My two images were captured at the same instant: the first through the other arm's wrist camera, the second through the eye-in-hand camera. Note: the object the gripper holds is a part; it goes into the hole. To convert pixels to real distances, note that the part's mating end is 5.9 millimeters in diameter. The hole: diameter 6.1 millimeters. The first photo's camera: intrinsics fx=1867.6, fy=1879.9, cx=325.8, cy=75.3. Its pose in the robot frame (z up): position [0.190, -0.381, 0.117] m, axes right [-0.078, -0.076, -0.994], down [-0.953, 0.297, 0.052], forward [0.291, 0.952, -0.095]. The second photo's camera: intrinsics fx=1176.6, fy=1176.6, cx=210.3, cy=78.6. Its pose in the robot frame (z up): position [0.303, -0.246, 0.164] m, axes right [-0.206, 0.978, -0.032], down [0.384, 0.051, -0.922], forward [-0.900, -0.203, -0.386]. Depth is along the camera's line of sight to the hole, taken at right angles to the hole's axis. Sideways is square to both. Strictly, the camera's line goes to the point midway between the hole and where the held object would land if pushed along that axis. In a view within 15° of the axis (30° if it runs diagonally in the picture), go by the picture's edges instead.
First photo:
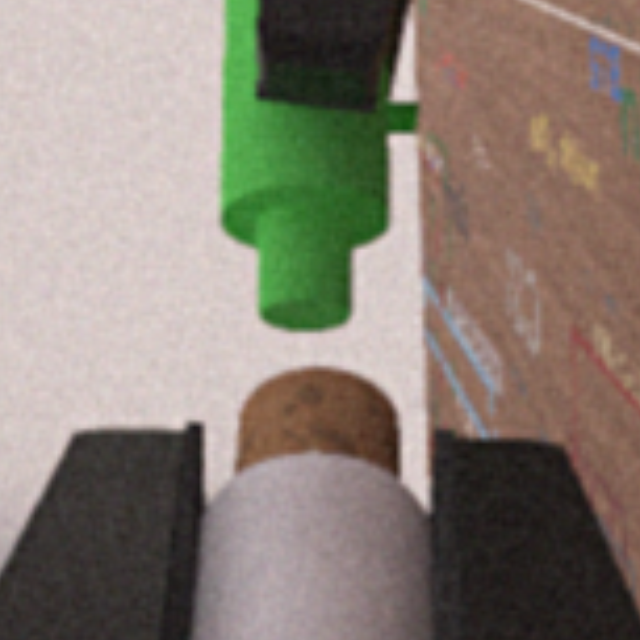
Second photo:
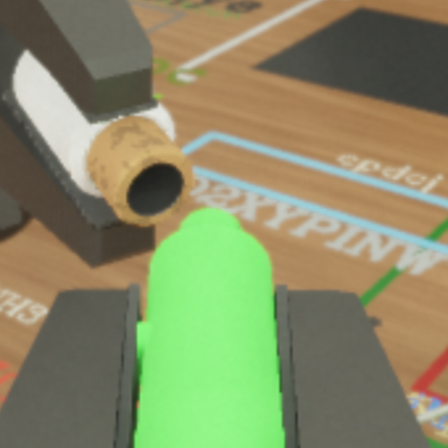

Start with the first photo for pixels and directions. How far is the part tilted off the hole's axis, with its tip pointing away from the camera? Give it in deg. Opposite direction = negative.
27

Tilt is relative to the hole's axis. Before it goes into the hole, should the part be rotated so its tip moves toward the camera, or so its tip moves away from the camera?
It should be rotated so its tip moves toward the camera.

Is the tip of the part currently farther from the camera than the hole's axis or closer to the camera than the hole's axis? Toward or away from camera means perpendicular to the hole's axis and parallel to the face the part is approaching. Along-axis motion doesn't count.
farther

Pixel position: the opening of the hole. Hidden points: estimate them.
(319, 421)

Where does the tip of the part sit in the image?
(305, 316)

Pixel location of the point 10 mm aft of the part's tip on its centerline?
(305, 167)

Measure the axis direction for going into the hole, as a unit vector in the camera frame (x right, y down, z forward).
[-0.02, 0.56, -0.83]

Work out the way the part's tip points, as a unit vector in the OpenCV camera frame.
[0.01, 0.88, -0.48]

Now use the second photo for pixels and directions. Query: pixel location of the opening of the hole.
(155, 189)

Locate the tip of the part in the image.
(210, 233)

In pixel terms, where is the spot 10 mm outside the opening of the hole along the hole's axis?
(199, 245)

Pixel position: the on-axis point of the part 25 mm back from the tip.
(210, 427)

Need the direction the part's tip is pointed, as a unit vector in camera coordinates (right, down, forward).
[0.00, -0.46, 0.89]

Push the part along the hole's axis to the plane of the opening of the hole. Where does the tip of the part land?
(165, 178)

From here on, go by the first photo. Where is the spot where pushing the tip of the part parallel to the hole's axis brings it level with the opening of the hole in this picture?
(301, 435)

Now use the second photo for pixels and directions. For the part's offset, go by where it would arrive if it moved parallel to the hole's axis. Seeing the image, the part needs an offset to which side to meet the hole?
The left

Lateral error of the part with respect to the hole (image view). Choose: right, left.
Right

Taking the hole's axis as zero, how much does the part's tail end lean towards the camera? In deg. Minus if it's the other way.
16
